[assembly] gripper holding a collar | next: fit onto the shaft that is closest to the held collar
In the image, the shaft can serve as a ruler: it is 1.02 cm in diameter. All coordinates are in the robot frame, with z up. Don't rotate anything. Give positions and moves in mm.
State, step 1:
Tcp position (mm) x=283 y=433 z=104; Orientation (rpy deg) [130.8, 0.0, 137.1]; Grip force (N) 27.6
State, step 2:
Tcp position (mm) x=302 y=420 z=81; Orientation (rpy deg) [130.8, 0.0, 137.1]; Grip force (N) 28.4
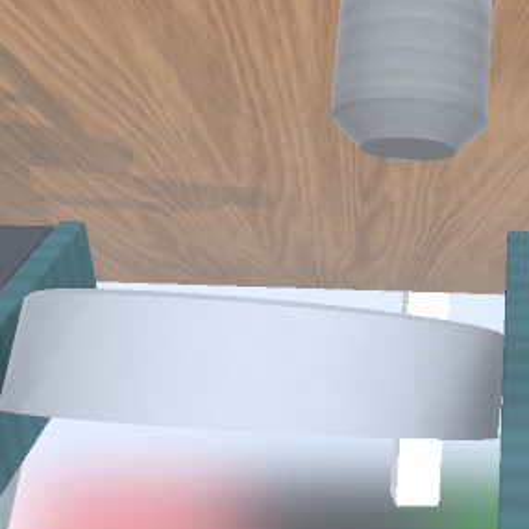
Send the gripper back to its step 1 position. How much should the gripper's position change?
x=-19 y=13 z=23

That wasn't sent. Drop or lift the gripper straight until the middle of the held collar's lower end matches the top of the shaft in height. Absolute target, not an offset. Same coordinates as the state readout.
x=302 y=420 z=70

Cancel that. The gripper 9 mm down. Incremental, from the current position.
x=0 y=0 z=-9
